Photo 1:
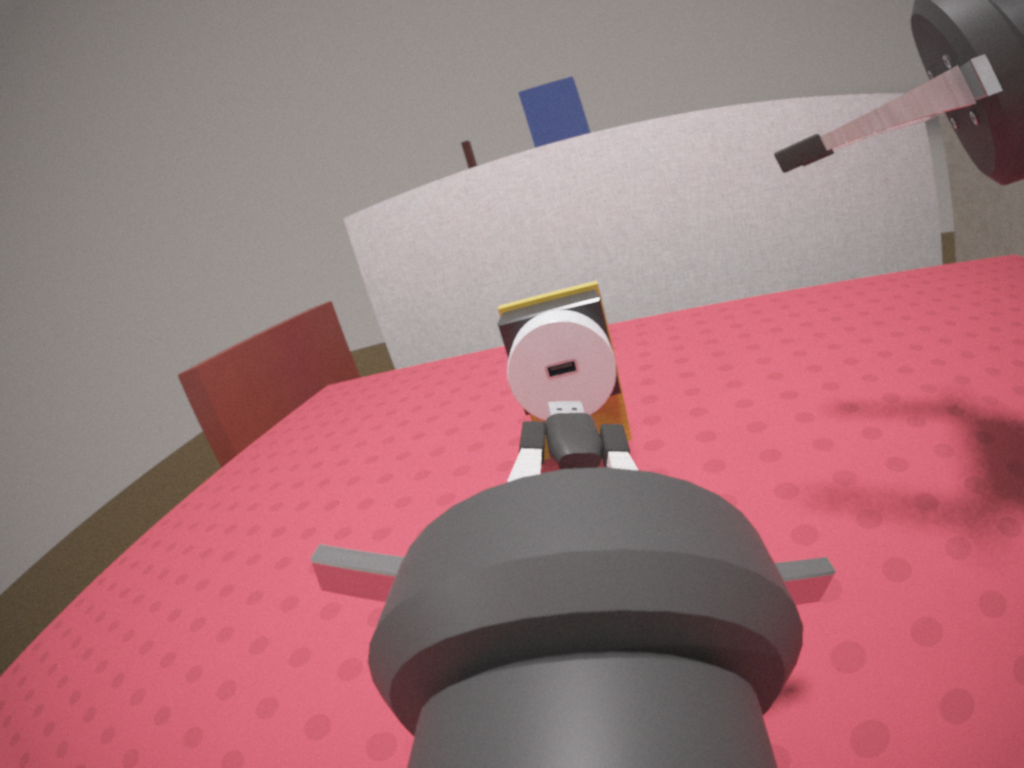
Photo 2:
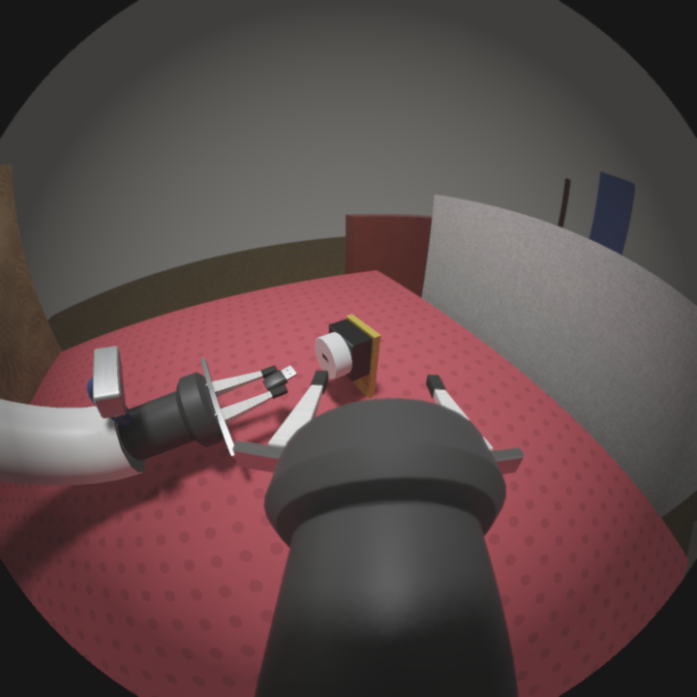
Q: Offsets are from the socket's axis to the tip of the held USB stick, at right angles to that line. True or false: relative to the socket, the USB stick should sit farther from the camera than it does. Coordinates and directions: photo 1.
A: False
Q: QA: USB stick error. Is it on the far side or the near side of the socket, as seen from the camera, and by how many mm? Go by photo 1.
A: Far side, 1.0 mm
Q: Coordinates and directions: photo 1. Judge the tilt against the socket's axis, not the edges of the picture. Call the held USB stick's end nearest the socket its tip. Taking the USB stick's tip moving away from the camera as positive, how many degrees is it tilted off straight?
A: -5.6°
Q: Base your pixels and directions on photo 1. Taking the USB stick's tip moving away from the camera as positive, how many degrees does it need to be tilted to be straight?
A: 5.6°
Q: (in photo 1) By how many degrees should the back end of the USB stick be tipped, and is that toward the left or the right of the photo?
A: 6.5°, toward the left.
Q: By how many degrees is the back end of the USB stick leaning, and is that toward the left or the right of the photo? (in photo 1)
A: 6.5°, toward the right.
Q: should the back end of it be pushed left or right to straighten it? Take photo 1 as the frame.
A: left
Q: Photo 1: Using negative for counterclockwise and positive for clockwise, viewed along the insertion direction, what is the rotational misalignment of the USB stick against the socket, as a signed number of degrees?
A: +16.8°
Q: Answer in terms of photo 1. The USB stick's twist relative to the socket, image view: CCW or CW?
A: CW
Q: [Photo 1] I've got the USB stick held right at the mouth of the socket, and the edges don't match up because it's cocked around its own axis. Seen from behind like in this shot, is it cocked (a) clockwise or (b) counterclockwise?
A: a
